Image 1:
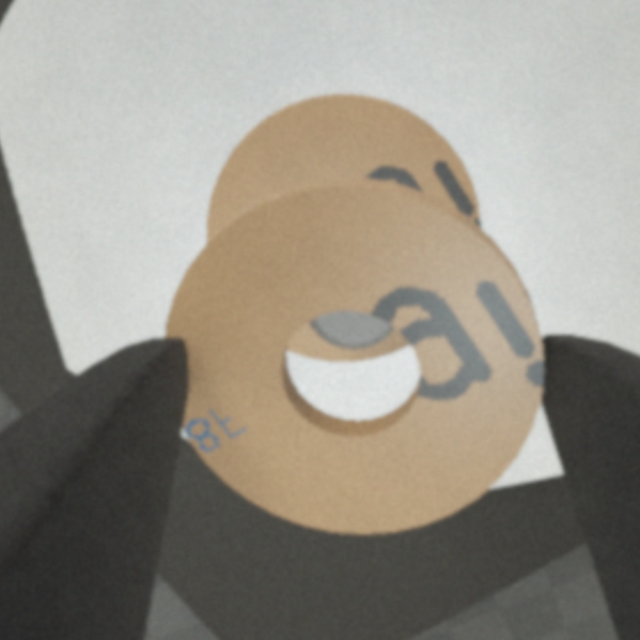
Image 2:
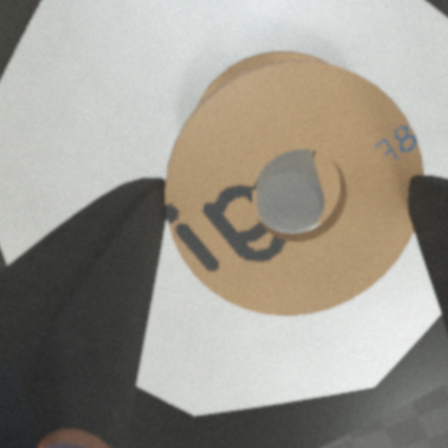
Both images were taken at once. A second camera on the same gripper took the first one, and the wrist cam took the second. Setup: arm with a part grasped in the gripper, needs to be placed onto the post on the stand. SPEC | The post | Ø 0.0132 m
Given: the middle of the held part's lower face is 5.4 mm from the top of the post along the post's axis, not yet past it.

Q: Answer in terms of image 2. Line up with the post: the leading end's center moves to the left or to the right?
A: Left
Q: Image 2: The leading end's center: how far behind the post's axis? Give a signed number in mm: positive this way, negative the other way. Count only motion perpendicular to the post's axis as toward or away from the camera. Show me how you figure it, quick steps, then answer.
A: Image 2: leading end at (295,189), post at (291,206)
Image 1: leading end at (353,360), post at (354,304)
Let g be the gap along the axis, d the offset away from image 2's camera, and s the offset to the right in image 2
s ≈ 1.2 mm
In image 2 it looks -2.9 mm out along the axis: 0.39 g + 0.92 d - 0.01 s = -2.9
In image 1 it looks 6.8 mm out along the axis: 0.31 g - 0.95 d + 0.02 s = 6.8
Solving: g = 5.3 mm, d = -5.4 mm
=> -5.4
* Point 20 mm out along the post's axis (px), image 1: (362,361)
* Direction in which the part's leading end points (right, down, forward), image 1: [0.16, -0.47, 0.87]
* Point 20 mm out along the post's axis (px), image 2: (297,253)
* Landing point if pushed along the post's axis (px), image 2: (293,179)
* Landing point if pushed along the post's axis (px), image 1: (352,345)
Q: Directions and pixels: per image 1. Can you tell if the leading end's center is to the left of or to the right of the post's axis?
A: Left
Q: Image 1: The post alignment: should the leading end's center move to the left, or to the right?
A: Right
